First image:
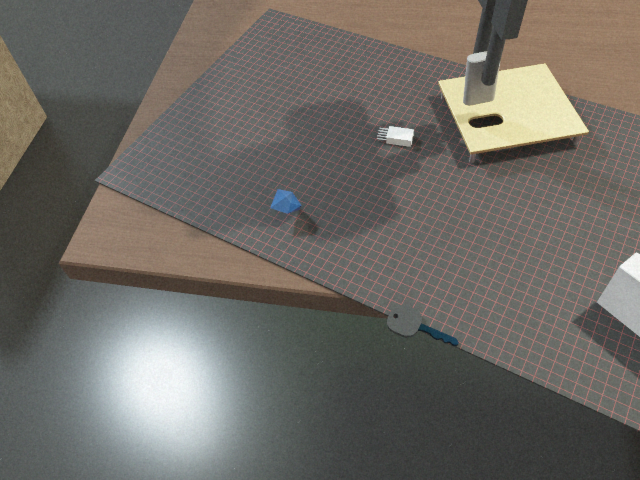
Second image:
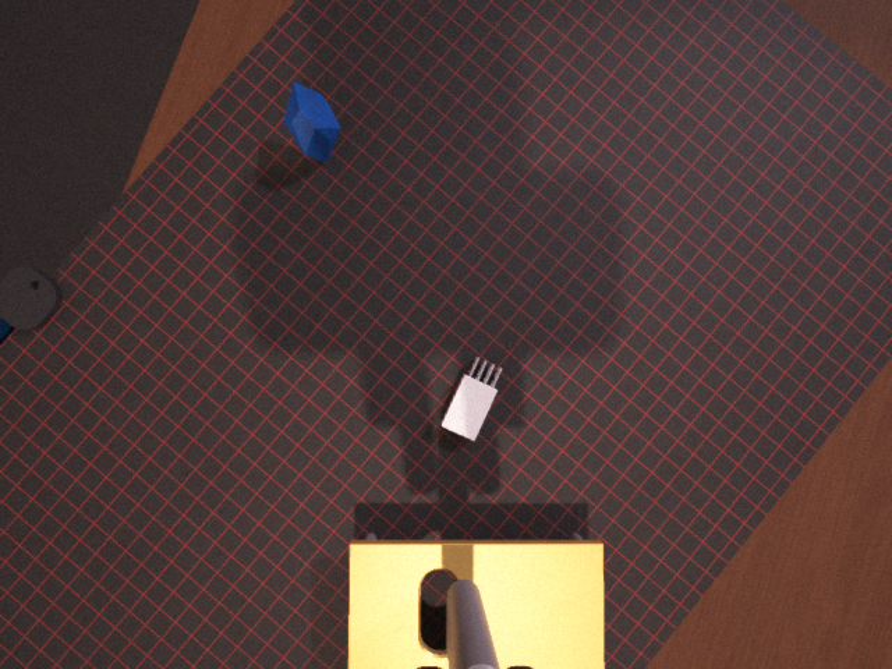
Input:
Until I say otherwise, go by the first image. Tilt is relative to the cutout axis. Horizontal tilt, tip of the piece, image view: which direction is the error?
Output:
Right

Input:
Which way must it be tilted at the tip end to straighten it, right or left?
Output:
left

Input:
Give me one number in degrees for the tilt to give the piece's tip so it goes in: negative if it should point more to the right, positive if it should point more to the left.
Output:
+3°

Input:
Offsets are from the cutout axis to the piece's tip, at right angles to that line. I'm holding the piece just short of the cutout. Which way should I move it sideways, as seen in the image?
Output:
Right.

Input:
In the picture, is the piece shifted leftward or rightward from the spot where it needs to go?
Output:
It's shifted leftward.

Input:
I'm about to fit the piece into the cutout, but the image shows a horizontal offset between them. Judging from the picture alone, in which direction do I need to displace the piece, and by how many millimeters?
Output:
Right, 10.3 mm.

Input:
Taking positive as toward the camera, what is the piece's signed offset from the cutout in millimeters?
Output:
-3.6 mm
